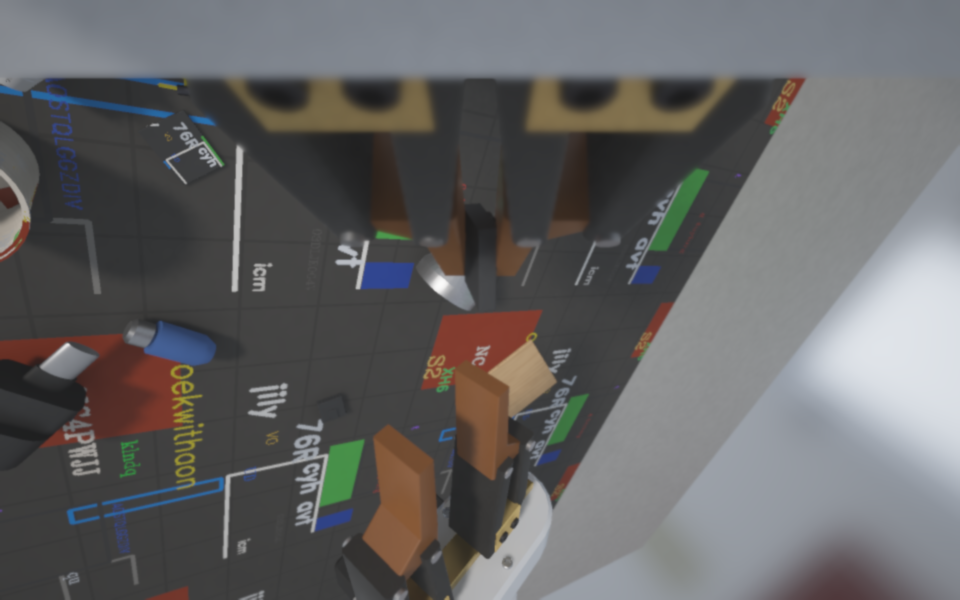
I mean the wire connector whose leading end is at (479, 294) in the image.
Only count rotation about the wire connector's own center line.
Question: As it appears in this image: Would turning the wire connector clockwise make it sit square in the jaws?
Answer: yes
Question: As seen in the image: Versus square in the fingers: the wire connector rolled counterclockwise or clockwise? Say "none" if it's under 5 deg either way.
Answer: counterclockwise
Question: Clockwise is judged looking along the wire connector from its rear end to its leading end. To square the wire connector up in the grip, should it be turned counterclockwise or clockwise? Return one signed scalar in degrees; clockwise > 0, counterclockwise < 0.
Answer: 13
